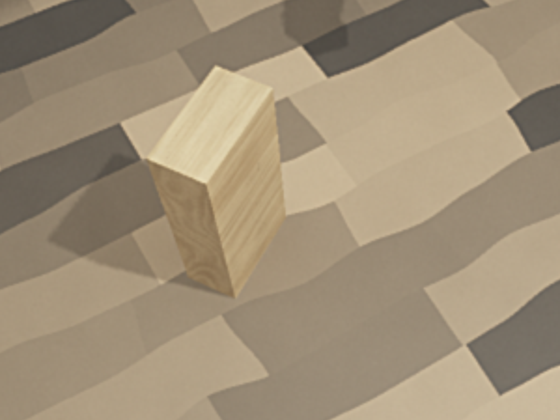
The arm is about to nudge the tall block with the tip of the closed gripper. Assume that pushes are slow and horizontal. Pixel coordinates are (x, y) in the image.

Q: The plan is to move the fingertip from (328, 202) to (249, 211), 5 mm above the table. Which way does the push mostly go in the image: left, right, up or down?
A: left

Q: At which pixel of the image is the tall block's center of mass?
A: (226, 192)

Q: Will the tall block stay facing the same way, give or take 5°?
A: No.
